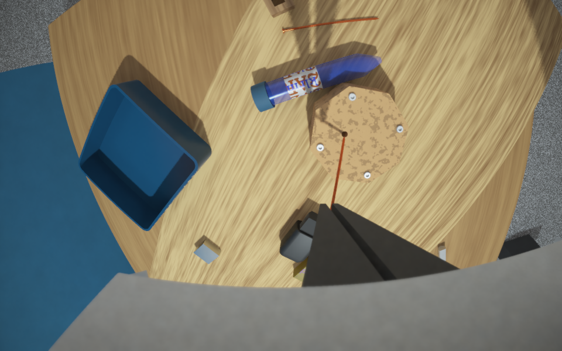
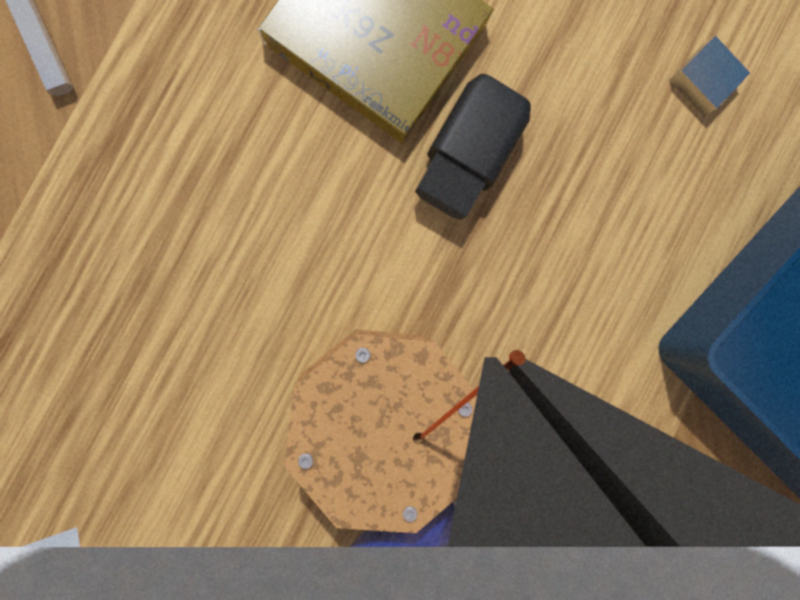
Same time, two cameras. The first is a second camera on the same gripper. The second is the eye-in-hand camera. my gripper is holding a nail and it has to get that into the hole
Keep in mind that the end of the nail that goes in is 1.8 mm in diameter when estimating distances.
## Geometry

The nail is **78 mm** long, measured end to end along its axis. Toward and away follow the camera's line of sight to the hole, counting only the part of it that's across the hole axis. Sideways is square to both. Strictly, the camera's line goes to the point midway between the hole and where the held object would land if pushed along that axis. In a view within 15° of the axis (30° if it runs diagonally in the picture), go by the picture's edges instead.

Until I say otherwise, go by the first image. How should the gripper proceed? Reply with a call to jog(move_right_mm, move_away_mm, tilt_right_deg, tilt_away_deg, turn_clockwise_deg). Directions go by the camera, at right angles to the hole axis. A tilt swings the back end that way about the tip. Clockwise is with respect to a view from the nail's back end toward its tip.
jog(1.0, -0.7, 24, -20, 0)
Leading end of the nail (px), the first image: [344, 136]
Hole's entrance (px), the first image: [344, 134]
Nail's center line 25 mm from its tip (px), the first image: [340, 162]
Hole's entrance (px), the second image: [418, 438]
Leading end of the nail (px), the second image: [420, 437]
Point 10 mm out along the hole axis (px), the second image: [422, 446]
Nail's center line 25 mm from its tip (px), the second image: [443, 418]
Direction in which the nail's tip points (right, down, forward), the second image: [-0.27, 0.47, 0.84]
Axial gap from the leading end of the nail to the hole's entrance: 0.0023 m
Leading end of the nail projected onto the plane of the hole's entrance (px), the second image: [420, 435]
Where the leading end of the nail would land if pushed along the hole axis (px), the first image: [343, 135]

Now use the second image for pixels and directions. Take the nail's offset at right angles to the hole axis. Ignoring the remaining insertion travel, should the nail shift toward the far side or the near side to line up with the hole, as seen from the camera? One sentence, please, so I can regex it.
It should shift toward the far side.

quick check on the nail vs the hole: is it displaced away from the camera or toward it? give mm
toward the camera, 0.8 mm
